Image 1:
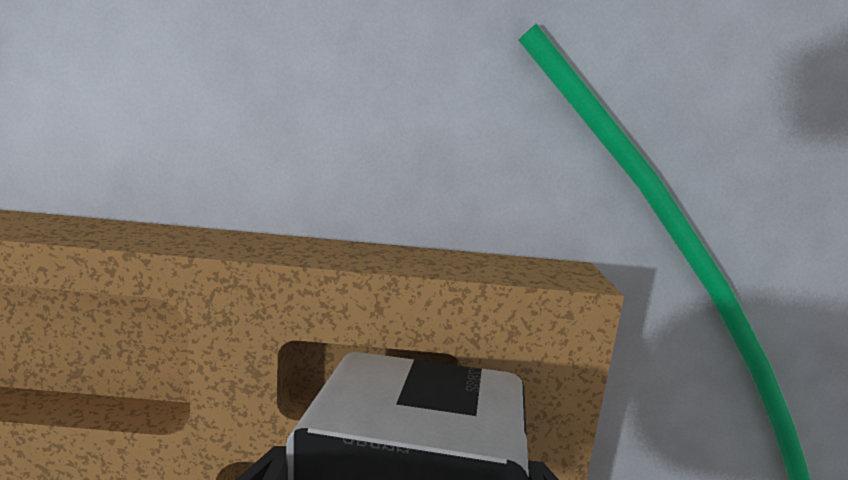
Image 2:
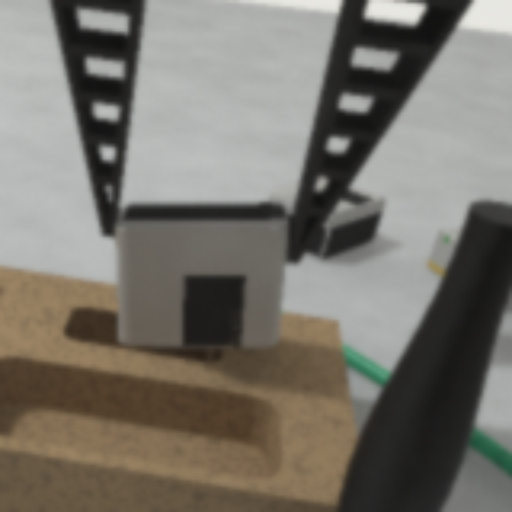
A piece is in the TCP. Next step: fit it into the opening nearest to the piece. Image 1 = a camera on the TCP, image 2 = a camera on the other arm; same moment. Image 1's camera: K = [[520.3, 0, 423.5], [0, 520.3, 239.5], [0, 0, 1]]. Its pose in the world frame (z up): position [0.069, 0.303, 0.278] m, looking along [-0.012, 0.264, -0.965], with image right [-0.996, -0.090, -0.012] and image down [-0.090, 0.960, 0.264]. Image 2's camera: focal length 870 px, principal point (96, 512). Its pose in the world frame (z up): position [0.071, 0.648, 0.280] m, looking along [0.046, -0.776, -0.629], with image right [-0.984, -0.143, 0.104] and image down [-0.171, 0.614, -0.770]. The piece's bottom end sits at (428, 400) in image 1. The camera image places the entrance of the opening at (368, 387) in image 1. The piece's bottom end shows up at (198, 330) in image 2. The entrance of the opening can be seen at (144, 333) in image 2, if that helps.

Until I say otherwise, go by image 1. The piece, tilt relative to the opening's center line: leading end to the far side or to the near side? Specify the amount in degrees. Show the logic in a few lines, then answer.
Leading end at (428, 400)
30 mm back along its center line: (408, 471)
If it were straight, that would be at (428, 476)
The difference has a component of 2.0 px to the near side
At about 3.78 px/mm, that's 2.0 / 3.78 = 0.5 mm
Its back end leans asin(0.5 / 30) = 1° that way, so its leading end points to the far side
So: 1 deg to the far side
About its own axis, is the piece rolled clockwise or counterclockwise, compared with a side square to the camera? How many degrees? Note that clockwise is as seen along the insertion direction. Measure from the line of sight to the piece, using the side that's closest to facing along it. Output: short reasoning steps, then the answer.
Across its leading end, its midline runs from (342, 388) to (519, 413)
Square to the camera, that would run from (344, 373) to (515, 428)
So it's rolled about 11° counterclockwise
So: 11 deg counterclockwise
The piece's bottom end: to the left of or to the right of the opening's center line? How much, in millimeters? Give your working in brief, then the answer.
Leading end at (428, 400), opening at (368, 387)
Gap along the axis ≈ 4.1 mm
Pushed straight in, it lands at (428, 392)
Its miss has a component of 60.5 px right
Scale that way ≈ 3.49 px/mm
Offset = 60.5 / 3.49 = 17.3 mm
So: 17.3 mm right
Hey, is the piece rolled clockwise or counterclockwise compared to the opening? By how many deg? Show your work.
Across its leading end, its midline runs from (342, 388) to (519, 413)
Matched to the opening, that would run from (342, 386) to (519, 416)
So it's rolled about 2° counterclockwise
So: 2 deg counterclockwise
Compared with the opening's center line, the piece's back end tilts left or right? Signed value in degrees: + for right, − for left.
-9
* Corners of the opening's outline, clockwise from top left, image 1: (277, 338), (464, 355), (454, 433), (276, 418)
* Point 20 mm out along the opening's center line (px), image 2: (153, 277)
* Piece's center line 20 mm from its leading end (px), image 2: (200, 272)
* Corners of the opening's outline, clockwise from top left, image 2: (73, 304), (223, 329), (221, 365), (60, 338)
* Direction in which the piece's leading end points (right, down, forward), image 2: [0.04, 0.80, 0.60]
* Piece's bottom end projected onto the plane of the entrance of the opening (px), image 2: (196, 342)
